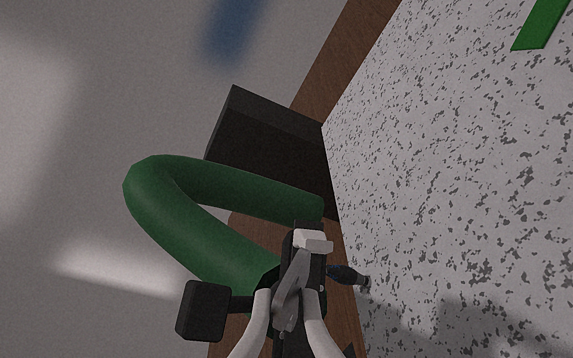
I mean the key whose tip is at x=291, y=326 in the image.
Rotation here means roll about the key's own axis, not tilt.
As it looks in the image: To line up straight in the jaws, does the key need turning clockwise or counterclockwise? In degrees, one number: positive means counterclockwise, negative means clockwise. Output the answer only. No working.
26
